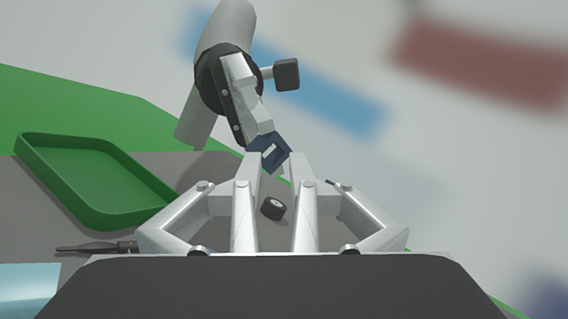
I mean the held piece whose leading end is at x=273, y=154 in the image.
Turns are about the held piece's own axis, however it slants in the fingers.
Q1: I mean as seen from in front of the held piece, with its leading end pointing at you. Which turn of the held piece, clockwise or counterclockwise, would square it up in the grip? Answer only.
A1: clockwise
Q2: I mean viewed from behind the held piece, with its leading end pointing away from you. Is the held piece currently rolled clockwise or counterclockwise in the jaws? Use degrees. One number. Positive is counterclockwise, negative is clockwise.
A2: -23
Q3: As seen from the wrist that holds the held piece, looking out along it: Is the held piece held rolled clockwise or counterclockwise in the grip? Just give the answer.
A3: clockwise
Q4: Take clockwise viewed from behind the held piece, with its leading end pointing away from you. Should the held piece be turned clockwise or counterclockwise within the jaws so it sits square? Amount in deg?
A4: counterclockwise, 23 degrees
